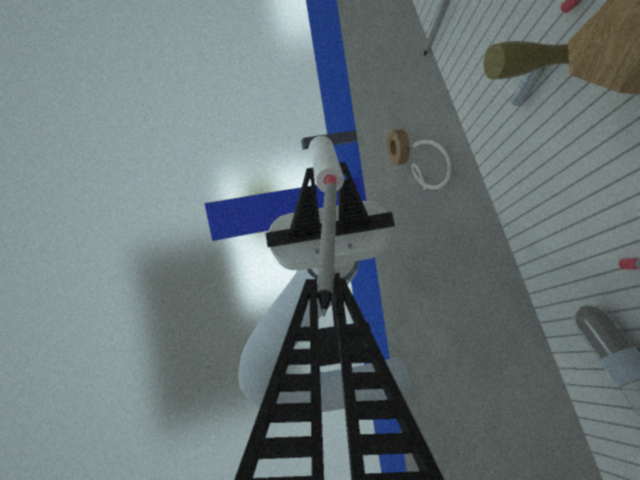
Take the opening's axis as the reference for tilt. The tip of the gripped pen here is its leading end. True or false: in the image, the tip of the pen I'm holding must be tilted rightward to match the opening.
False
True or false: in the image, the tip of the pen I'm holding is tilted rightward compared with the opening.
True
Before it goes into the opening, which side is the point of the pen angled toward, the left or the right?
It's angled toward the right.
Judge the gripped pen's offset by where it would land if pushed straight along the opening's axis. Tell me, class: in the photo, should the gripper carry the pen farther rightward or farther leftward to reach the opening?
It should carry it farther leftward.
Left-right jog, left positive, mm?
1.0 mm
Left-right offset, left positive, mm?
-1.0 mm
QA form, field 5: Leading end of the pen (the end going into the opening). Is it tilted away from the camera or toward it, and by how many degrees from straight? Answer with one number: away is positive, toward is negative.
4°
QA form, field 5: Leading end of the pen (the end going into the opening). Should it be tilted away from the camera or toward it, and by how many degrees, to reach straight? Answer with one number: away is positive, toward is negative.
-4°
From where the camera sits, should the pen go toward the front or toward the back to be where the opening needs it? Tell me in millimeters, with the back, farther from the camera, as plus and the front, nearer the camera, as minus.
+1.2 mm
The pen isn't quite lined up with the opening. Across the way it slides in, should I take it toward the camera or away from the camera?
away
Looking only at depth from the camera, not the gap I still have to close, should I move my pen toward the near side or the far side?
Toward the far side.
